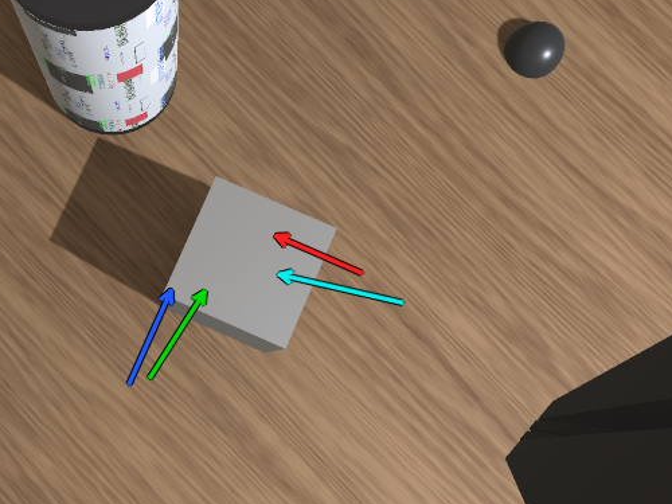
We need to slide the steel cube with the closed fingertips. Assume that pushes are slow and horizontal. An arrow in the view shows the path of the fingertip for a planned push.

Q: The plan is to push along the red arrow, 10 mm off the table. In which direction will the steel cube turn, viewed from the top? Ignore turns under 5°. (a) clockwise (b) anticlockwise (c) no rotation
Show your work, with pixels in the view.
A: The push goes from (361, 272) to (276, 235).
In the view, it goes mostly left.
The center of mass is at (242, 272). Projected to the push's height, it's at (238, 278).
The push's line passes above the center of mass.
Pushing left, above the center of mass, turns it counterclockwise.
Answer: b
